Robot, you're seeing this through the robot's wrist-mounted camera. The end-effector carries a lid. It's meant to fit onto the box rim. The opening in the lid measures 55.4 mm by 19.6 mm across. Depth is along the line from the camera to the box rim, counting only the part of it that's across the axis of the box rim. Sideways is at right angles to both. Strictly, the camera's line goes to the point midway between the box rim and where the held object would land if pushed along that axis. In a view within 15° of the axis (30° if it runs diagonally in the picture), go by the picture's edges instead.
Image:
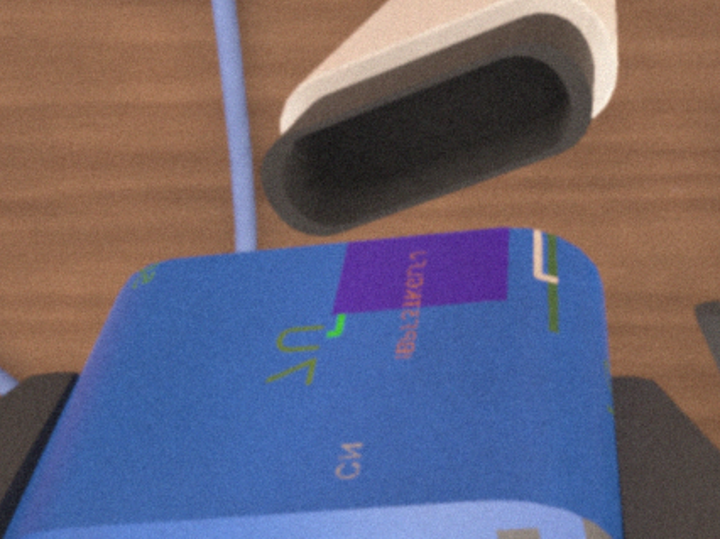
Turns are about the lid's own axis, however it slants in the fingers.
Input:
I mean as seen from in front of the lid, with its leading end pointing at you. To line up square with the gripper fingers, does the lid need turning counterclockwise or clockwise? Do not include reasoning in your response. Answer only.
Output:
Counterclockwise
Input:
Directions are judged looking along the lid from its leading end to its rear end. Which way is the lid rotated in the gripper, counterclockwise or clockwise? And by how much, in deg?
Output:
8° clockwise
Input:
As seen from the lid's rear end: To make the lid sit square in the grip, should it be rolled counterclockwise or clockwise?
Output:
Clockwise
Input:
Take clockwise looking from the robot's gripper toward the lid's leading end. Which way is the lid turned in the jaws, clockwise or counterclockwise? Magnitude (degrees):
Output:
8° counterclockwise
